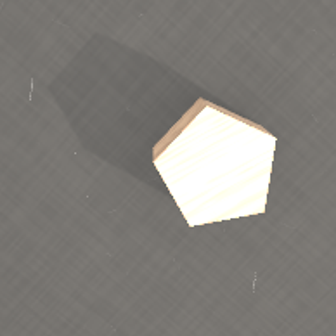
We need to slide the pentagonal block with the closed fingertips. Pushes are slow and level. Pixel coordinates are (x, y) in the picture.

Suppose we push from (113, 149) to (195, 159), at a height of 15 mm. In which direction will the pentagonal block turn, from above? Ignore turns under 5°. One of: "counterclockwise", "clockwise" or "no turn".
no turn
